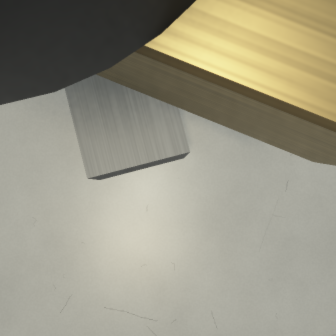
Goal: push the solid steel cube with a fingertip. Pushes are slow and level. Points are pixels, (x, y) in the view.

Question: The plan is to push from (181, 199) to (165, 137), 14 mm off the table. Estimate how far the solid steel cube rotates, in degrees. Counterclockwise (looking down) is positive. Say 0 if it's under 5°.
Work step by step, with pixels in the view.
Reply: In the view, it goes mostly up.
The center of mass is at (128, 121).
The push's line passes right of the center of mass.
Pushing up, right of the center of mass, turns it counterclockwise.
Answer: 21
